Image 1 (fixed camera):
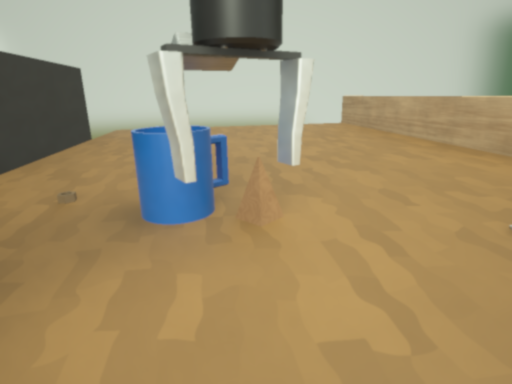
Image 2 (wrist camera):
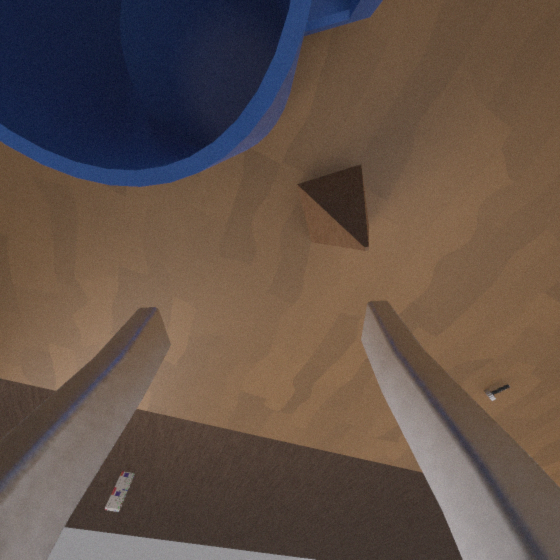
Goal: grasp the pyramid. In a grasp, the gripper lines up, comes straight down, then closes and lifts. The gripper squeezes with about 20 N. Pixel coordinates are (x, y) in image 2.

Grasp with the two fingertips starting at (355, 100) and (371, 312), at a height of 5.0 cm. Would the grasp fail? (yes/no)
no
